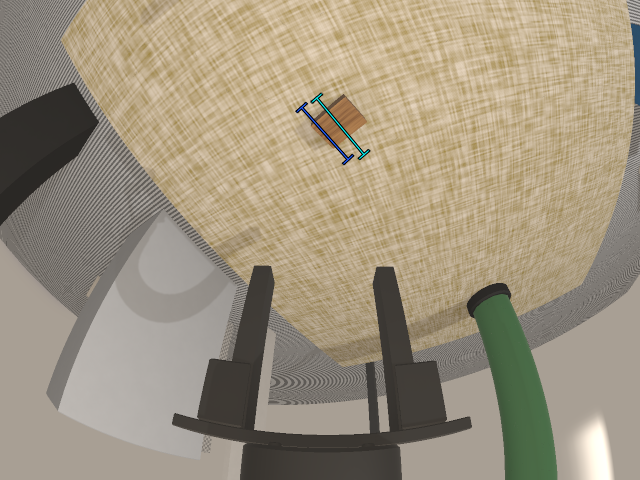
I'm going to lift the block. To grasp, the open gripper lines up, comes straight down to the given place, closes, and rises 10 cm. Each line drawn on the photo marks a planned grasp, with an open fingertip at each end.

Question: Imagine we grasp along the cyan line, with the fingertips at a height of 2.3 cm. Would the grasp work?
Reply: No.
